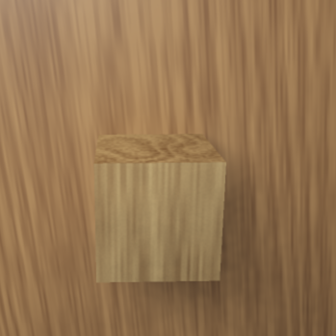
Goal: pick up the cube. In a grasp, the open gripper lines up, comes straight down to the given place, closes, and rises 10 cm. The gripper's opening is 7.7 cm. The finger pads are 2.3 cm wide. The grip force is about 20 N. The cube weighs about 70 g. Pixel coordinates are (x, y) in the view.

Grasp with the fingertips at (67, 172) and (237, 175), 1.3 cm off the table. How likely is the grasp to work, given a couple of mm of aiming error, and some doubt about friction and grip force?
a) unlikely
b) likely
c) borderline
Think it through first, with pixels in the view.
Way in: clear.
The fingers overlap it by 3.6 cm from their tips.
Width at the pads: 4.9 cm
Once gripped, the pads press on it head-on.
Weight: about 70 g
Center of mass: (154, 201), 0.9 cm horizontally from the middle of where it's gripped
The pads can hold that.
Answer: b
